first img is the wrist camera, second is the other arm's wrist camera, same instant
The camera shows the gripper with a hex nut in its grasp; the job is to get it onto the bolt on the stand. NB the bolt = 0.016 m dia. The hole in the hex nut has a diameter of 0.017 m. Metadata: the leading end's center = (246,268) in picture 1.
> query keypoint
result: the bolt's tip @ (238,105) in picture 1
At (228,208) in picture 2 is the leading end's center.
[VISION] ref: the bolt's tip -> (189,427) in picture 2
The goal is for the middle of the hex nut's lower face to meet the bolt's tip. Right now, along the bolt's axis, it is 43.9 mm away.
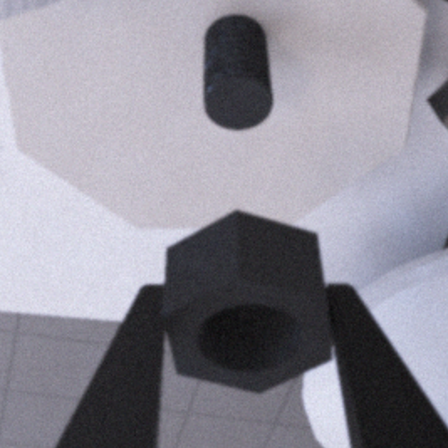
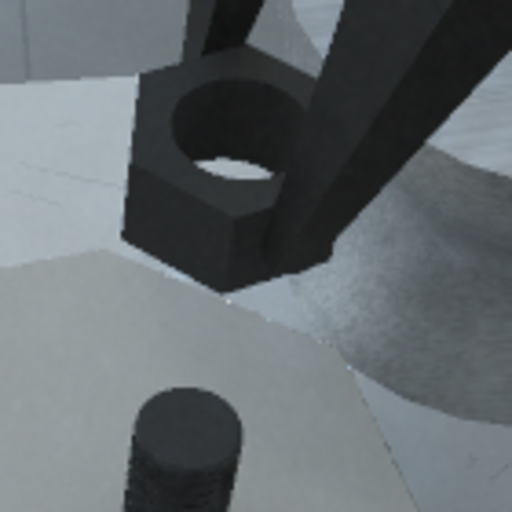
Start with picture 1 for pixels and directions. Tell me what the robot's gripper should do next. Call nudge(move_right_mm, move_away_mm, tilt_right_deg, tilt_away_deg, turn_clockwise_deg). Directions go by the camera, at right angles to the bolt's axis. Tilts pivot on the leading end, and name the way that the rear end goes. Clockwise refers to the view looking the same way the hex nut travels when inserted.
nudge(0.0, 0.3, 0, 0, 0)

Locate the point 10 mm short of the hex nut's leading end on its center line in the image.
(248,319)

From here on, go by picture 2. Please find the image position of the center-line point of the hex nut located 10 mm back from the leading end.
(238,149)

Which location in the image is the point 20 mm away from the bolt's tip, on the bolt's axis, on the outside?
(204,334)

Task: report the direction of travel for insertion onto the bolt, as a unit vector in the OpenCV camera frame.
[-0.03, 0.57, 0.82]

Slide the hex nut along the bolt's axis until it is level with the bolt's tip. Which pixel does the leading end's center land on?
(191,426)

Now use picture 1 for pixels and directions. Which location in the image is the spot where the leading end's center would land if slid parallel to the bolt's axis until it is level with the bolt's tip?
(238,104)
